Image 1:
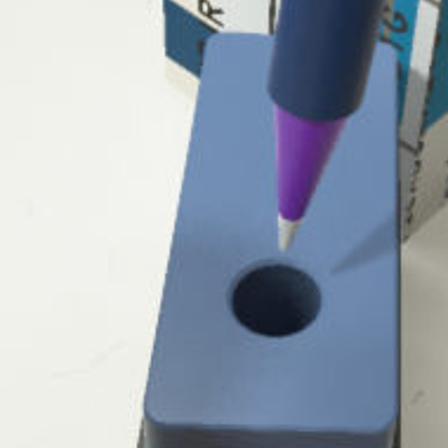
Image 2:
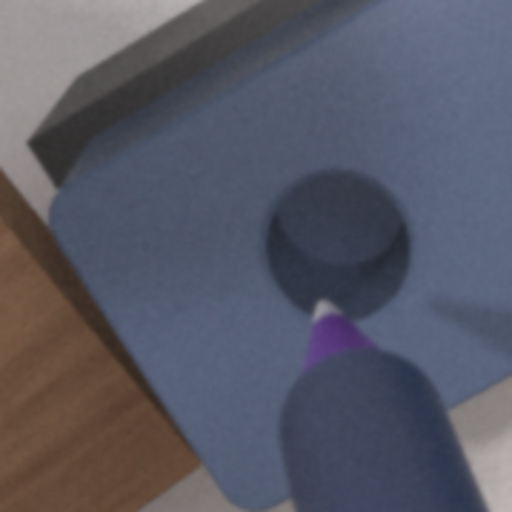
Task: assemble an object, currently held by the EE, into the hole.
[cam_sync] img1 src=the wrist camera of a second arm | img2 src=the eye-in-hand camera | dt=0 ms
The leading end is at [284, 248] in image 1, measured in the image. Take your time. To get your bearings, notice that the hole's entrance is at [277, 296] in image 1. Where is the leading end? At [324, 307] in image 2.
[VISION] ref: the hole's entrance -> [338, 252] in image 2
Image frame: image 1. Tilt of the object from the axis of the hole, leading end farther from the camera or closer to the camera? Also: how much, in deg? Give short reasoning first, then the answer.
If it were straight, the object would be seen about 39° from end-on
It's seen about 44° from end-on
Its tail end leans 44 - 39 = 5° farther from the camera, so its leading end points closer to the camera
Answer: 5° closer

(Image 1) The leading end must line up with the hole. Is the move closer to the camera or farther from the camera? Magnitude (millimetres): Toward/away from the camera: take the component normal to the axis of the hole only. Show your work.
Image 1: leading end at [284, 248], hole at [277, 296]
Image 2: leading end at [324, 307], hole at [338, 252]
Let g be the gap along the axis, d the offset away from image 1's camera, and s the offset to the right in image 1
s ≈ 0.7 mm
In image 1 it looks 6.9 mm out along the axis: 0.6 g + 0.8 d = 6.9
In image 2 it looks 4.8 mm out along the axis: 0.23 g - 0.55 d + 0.8 s = 4.8
Solving: g = 14.0 mm, d = -1.9 mm
Answer: 1.9 mm farther

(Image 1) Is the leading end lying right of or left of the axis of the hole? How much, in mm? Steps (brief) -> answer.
Leading end at [284, 248], hole at [277, 296]
Gap along the axis ≈ 13.9 mm
Pushed straight in, it lands at [280, 306]
Its miss has a component of 4.3 px right
Scale that way ≈ 6.65 px/mm
Offset = 4.3 / 6.65 = 0.6 mm
Answer: 0.6 mm right
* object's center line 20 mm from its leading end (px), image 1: [304, 146]
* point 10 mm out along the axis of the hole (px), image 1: [279, 255]
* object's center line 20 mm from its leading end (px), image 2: [348, 384]
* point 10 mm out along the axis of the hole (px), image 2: [337, 279]
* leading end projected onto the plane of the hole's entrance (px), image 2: [326, 268]

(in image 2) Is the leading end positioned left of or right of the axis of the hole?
left

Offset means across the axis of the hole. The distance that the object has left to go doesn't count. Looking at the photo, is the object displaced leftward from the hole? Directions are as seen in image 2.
Yes

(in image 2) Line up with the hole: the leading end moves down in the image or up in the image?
up

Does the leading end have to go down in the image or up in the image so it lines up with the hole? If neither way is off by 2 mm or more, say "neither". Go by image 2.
neither
